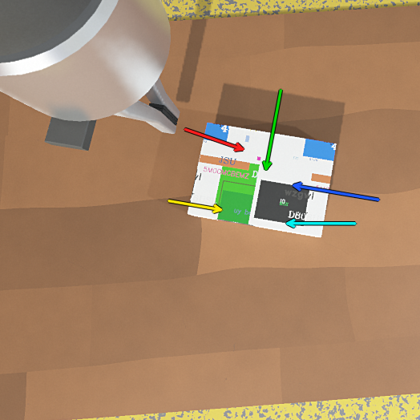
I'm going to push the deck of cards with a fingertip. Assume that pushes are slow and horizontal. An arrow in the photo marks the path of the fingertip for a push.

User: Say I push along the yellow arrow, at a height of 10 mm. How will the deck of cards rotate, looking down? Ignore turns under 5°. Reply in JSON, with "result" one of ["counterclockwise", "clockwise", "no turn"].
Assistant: {"result": "counterclockwise"}

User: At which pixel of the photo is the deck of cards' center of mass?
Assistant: (264, 180)

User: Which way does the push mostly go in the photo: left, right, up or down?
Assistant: right
